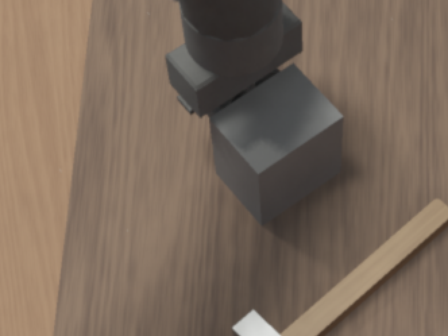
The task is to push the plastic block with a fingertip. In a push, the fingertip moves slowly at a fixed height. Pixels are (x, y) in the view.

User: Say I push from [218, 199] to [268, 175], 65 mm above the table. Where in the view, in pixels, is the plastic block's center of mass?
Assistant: [277, 146]

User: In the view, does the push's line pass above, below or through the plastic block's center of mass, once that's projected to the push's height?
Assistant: Below it

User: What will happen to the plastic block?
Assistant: It slides, and turns counterclockwise by about 15° (seen from above).
